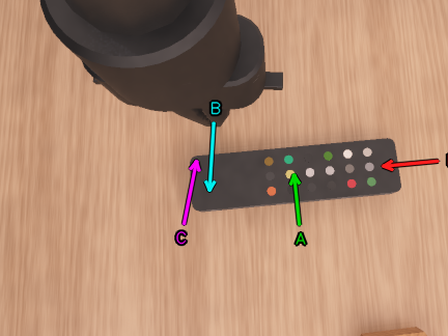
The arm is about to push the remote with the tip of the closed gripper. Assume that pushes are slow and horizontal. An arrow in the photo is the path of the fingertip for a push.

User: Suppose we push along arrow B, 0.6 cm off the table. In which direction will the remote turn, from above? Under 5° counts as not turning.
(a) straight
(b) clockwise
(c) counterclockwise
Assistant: c
